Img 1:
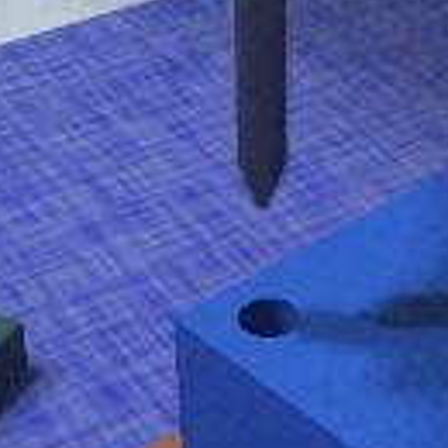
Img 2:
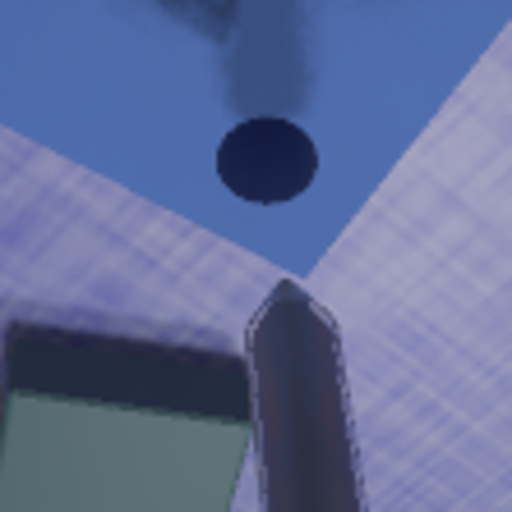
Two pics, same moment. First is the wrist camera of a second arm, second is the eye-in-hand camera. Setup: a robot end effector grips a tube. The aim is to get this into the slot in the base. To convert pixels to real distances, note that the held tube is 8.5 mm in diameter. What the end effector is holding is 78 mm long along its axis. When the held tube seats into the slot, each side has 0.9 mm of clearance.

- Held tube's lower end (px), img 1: (262, 207)
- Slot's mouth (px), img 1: (269, 317)
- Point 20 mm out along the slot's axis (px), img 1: (268, 216)
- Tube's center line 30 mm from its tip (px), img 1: (260, 34)
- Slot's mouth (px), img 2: (267, 161)
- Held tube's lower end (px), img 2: (286, 288)
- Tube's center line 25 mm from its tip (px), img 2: (308, 461)
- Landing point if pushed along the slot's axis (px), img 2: (270, 168)
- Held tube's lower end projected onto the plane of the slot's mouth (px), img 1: (263, 318)
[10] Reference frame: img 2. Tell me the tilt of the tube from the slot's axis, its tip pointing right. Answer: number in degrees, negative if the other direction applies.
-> 0.0
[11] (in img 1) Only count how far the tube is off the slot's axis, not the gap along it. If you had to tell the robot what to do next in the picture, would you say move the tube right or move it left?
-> I'd say move it right.
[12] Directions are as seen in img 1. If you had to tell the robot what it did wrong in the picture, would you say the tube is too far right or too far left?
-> I'd say it's too far left.
